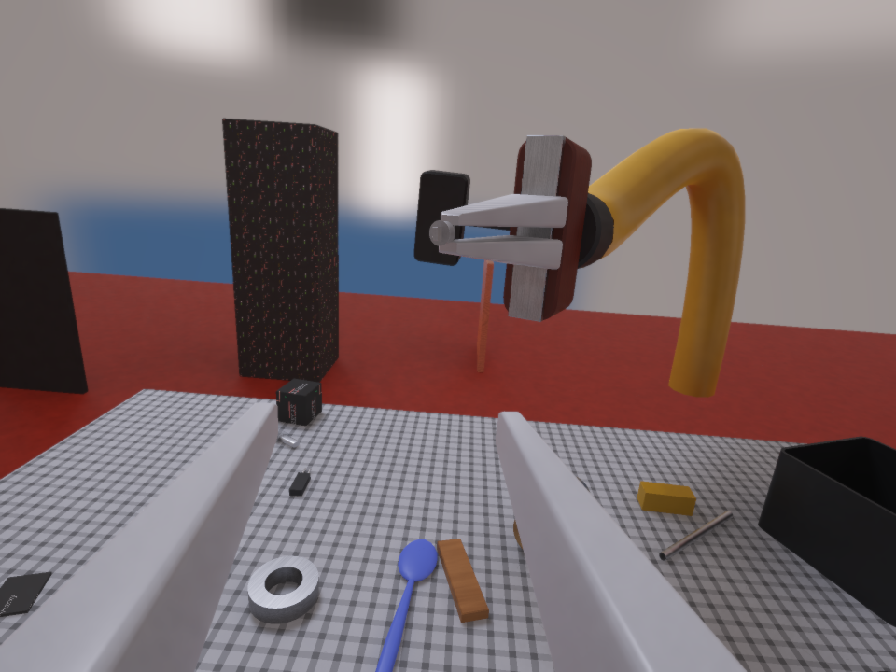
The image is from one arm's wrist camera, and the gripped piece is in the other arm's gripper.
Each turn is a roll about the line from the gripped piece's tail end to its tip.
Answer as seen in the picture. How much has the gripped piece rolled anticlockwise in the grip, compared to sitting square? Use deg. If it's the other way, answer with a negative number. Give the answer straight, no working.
+6
